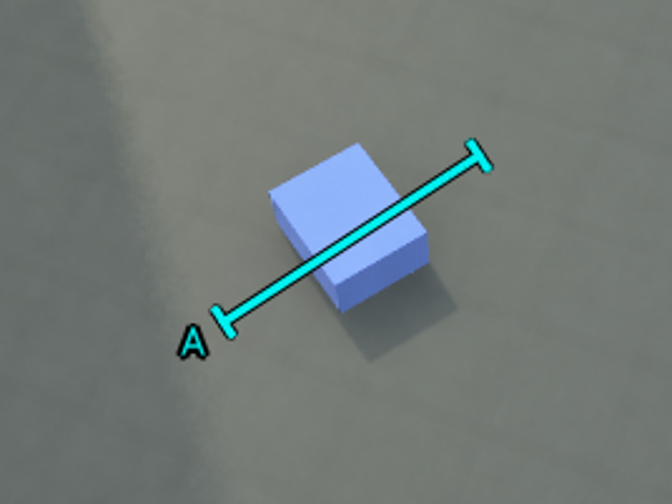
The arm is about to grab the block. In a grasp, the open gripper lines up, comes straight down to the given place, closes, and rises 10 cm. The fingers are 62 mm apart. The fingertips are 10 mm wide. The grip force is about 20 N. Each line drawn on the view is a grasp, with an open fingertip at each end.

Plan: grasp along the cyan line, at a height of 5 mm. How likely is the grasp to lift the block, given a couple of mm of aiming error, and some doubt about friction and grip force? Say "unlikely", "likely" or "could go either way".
likely
